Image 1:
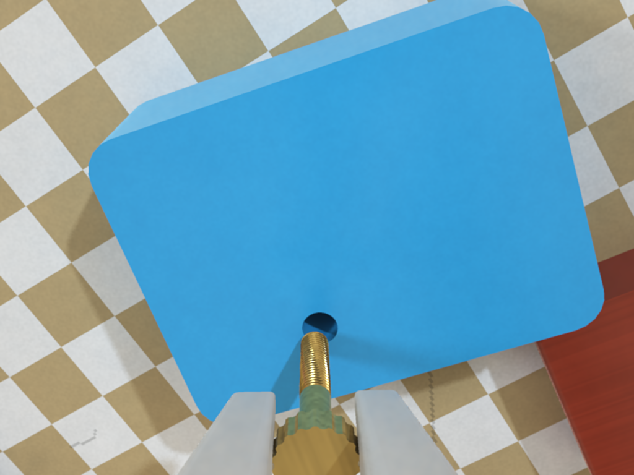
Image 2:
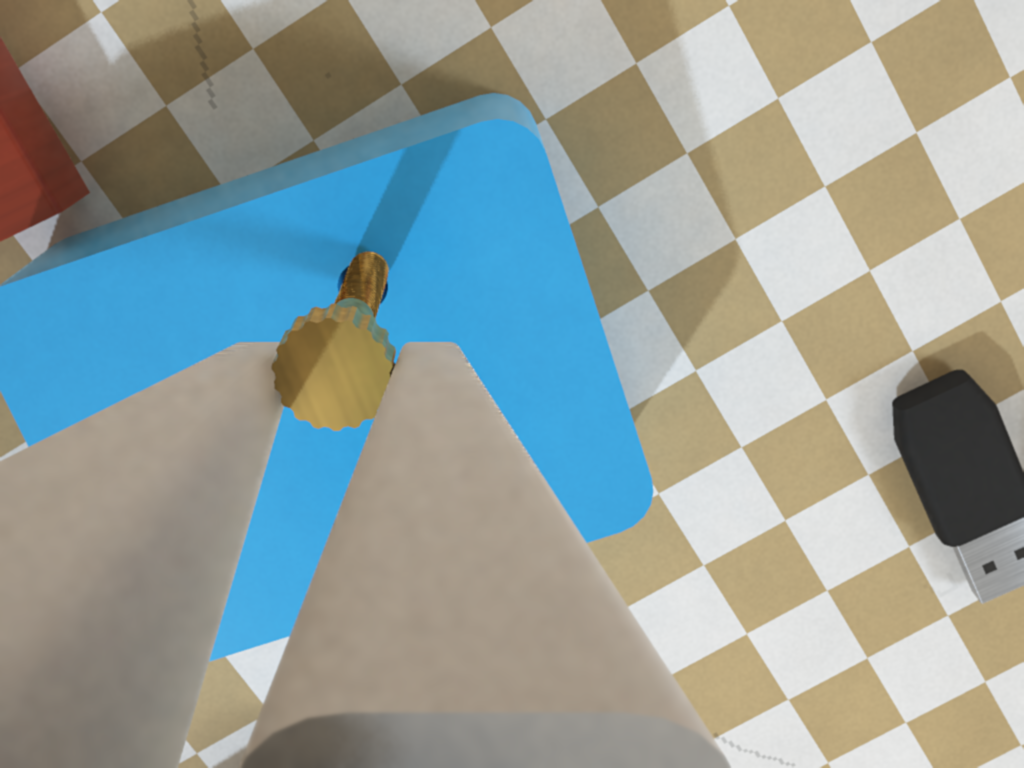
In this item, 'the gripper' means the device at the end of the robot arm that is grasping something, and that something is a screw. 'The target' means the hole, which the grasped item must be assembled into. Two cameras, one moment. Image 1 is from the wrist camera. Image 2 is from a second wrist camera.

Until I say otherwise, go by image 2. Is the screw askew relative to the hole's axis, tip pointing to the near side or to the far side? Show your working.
Tip at (369, 269)
30 mm back along its center line: (339, 356)
If it were straight, that would be at (347, 342)
The difference has a component of 16.0 px to the far side
At about 9.3 px/mm, that's 16.0 / 9.3 = 1.7 mm
Its back end leans asin(1.7 / 30) = 3° that way, so its tip points to the near side
Answer: Near side
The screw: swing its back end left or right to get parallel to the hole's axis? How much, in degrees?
1° right
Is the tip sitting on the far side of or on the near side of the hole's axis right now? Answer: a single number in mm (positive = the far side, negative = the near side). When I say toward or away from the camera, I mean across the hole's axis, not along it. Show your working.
Image 2: tip at (369, 269), hole at (362, 286)
Image 1: tip at (314, 343), hole at (320, 328)
Let g be the gap along the axis, d the offset away from image 2's camera, and s the offset to the right in image 2
s ≈ 0.2 mm
In image 2 it looks -2.2 mm out along the axis: 0.27 g + 0.96 d = -2.2
In image 1 it looks 2.7 mm out along the axis: 0.49 g - 0.84 d - 0.24 s = 2.7
Solving: g = 1.1 mm, d = -2.6 mm
Answer: -2.6
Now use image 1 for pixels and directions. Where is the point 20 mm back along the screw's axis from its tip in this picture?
(315, 404)
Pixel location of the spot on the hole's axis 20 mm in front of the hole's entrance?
(317, 392)
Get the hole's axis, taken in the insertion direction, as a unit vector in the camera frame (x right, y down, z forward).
[0.02, -0.38, 0.92]
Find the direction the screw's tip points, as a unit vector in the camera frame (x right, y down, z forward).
[-0.01, -0.34, 0.94]
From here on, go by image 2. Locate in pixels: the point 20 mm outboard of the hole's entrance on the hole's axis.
(348, 333)
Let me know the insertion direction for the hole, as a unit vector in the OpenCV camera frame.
[-0.03, -0.33, 0.94]
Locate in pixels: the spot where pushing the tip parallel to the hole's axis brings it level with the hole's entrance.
(369, 267)
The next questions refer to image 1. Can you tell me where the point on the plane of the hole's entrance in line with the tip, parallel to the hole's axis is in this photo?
(314, 340)
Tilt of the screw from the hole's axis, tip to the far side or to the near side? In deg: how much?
3° to the far side
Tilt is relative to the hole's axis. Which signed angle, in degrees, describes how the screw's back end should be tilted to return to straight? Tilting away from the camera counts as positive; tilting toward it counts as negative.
+3°
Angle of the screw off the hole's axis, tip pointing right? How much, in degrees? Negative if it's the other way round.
-2
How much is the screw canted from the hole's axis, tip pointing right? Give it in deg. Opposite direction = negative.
-2
